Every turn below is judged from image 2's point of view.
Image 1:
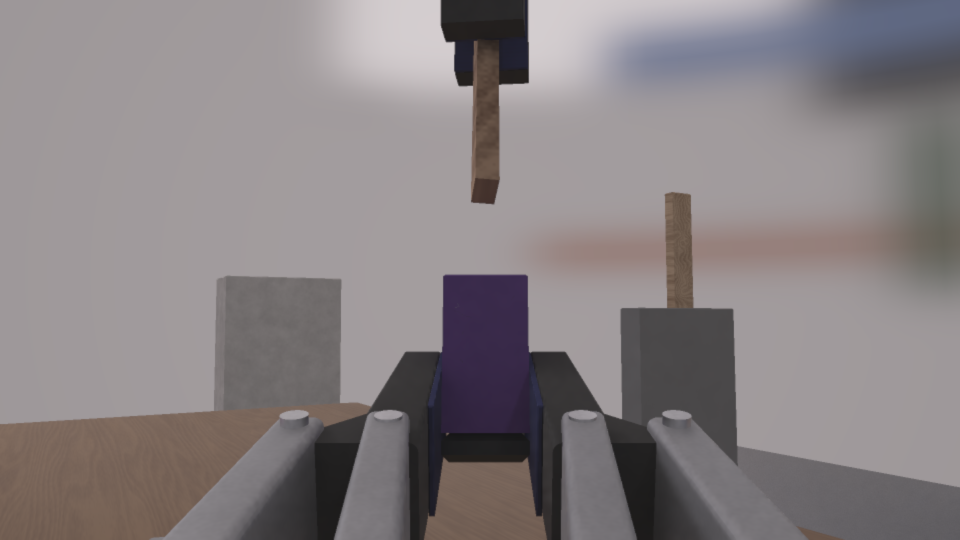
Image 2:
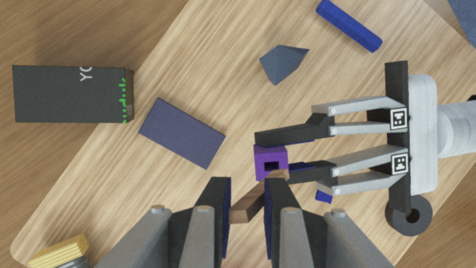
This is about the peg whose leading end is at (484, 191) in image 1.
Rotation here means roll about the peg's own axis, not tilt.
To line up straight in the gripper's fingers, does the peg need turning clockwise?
Yes
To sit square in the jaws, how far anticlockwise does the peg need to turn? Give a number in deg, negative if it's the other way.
-13
